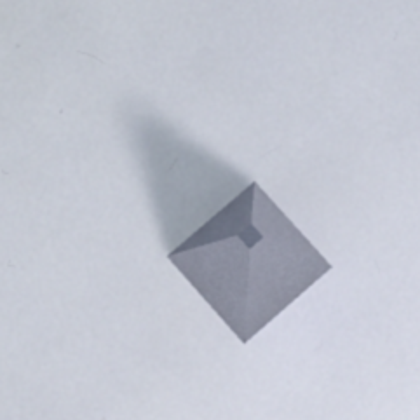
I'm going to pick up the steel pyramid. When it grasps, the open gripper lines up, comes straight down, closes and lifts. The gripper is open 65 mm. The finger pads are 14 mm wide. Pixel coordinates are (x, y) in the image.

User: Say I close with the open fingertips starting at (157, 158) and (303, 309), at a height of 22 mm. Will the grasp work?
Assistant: Yes
